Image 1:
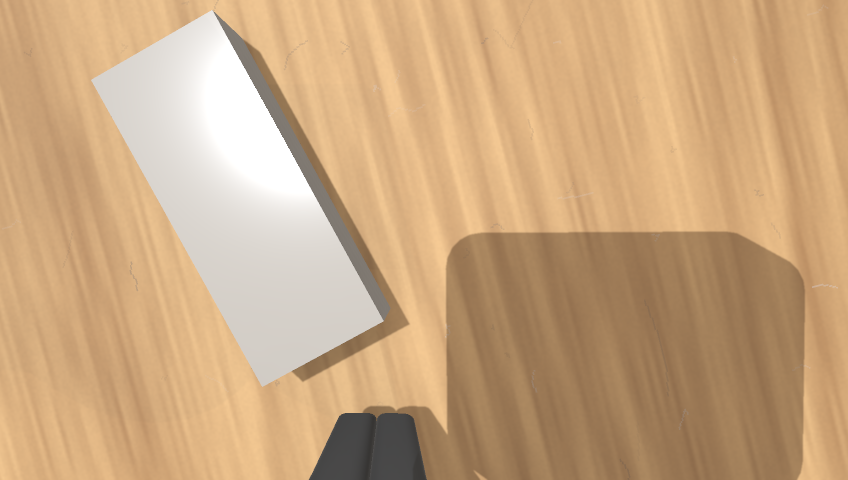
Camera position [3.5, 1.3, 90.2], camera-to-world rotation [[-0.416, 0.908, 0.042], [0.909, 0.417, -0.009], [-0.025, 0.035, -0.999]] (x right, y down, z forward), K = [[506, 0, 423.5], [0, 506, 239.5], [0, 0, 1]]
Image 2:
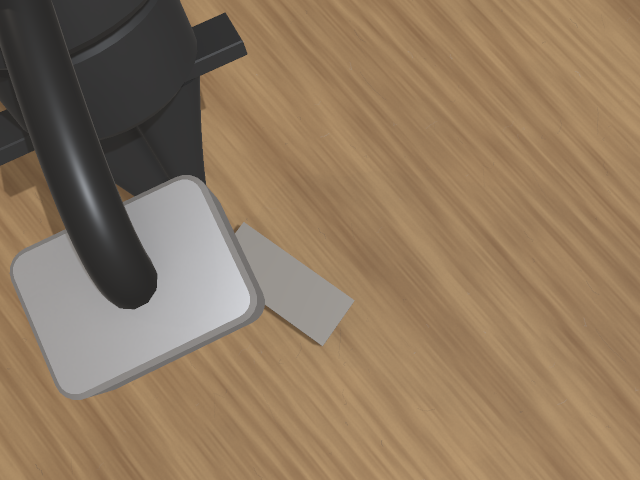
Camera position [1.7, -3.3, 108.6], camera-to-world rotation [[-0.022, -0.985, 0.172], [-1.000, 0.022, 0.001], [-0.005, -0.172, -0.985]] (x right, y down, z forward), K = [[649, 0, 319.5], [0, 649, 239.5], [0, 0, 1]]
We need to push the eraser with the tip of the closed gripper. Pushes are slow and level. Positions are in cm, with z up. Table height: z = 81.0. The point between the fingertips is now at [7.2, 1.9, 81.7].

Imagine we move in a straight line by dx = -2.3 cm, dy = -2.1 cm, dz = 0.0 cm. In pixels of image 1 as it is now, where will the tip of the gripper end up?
[323, 259]

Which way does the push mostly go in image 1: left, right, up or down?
up

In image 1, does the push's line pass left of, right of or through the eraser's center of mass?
Right of it

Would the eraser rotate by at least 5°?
Yes

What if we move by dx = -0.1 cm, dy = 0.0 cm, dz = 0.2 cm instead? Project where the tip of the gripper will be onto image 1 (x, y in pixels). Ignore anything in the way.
[379, 432]
